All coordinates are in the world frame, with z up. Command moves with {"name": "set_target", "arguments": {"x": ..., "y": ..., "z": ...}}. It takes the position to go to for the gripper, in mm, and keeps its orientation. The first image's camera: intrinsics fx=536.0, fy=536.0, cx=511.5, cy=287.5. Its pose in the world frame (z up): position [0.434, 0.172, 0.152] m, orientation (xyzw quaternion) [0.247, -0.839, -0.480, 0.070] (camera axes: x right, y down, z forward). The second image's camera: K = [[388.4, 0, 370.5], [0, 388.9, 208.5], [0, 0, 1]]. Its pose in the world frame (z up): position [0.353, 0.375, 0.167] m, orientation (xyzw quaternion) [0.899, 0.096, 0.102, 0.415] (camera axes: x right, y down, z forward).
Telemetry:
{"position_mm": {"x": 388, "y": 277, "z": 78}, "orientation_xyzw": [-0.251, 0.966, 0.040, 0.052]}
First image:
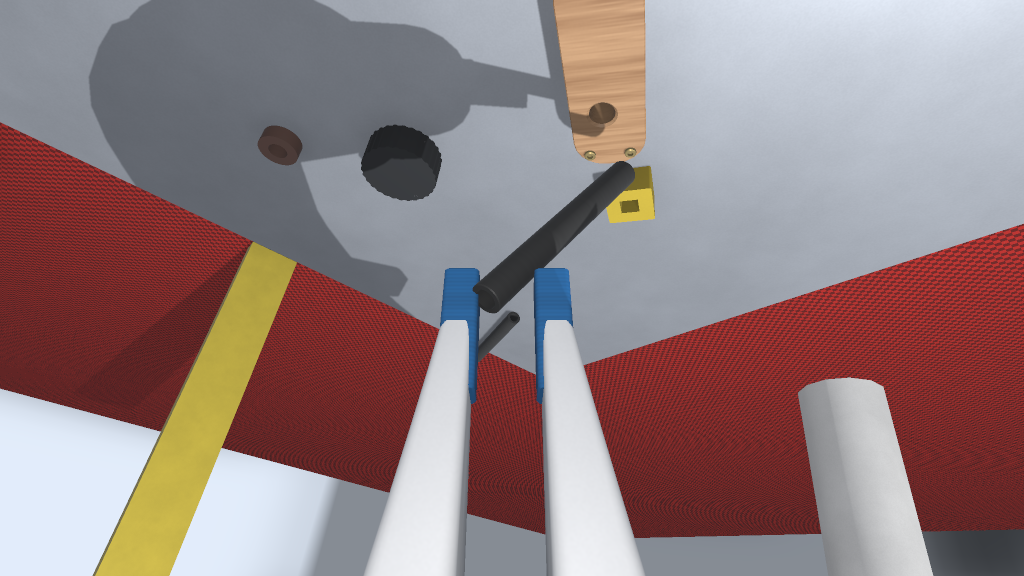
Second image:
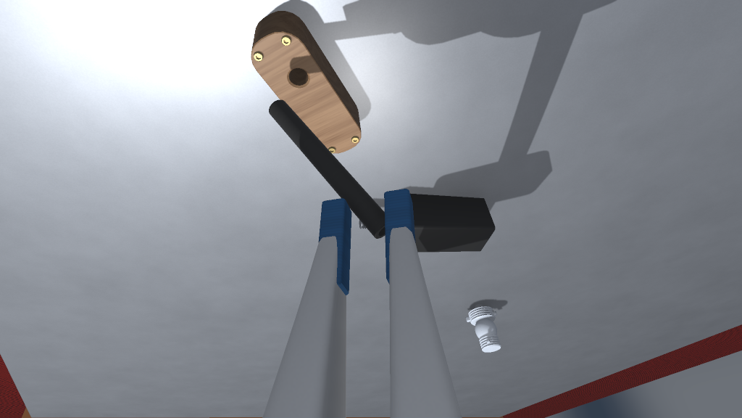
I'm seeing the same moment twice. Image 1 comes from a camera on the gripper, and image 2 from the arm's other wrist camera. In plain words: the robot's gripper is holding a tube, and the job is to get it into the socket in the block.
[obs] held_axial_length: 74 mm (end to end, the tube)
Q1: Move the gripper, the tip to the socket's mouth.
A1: {"name": "set_target", "arguments": {"x": 396, "y": 278, "z": 54}}

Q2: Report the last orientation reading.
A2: [-0.251, 0.966, 0.040, 0.052]
